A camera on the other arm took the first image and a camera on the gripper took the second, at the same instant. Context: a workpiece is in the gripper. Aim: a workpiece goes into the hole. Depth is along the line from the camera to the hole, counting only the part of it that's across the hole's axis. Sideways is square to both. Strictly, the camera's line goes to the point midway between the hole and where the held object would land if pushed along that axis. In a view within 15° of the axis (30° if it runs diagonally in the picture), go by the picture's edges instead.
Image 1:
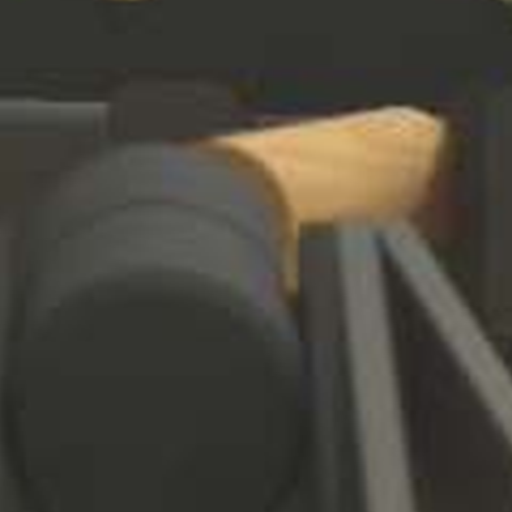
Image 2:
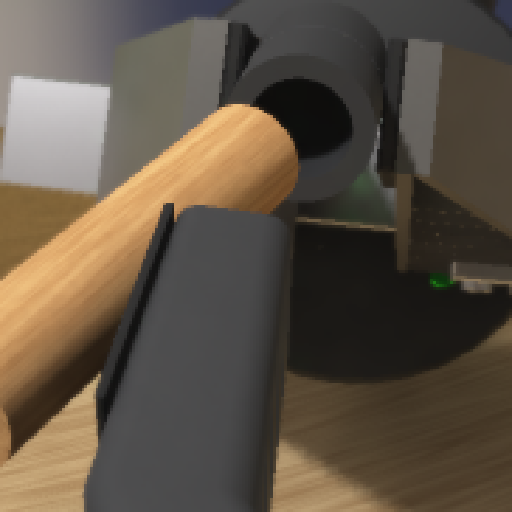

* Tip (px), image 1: [211, 227]
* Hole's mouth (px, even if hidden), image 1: [152, 275]
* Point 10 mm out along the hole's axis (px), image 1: [151, 224]
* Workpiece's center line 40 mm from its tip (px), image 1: [392, 180]
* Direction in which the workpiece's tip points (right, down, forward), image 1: [-0.33, -0.13, -0.93]
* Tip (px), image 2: [249, 155]
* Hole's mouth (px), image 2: [299, 129]
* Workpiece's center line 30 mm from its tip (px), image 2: [53, 325]
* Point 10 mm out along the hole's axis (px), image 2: [287, 162]
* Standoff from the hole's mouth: 9 mm
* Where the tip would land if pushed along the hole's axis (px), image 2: [263, 124]
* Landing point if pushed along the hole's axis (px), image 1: [216, 274]
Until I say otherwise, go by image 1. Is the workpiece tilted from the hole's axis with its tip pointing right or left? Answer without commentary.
Left
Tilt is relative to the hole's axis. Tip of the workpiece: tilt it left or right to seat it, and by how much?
Right by 19°
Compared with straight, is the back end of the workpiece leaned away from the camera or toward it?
Away from the camera
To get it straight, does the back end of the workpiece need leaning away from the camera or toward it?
Toward the camera
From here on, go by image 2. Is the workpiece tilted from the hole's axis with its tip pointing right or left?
Right
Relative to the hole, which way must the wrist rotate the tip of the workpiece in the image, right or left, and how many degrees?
Left, 16 degrees
